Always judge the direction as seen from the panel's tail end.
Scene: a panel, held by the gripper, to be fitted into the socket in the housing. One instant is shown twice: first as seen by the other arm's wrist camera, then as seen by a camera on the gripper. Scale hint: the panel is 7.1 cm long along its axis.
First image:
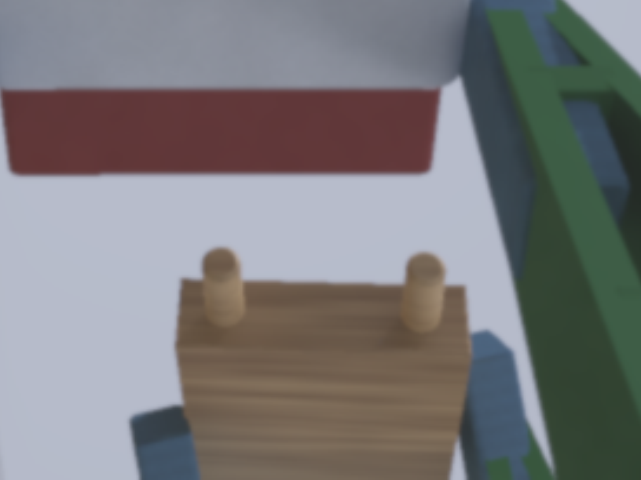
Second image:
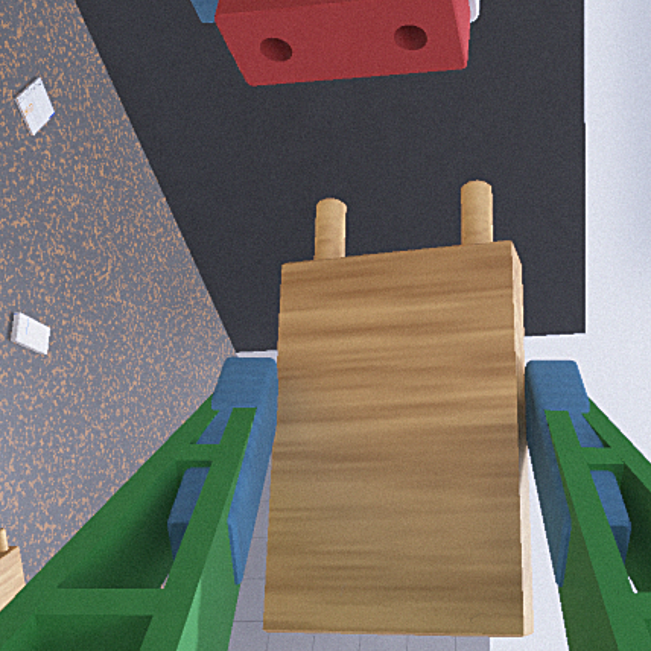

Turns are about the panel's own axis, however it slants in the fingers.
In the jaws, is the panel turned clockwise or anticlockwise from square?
Anticlockwise

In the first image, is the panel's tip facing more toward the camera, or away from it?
Toward
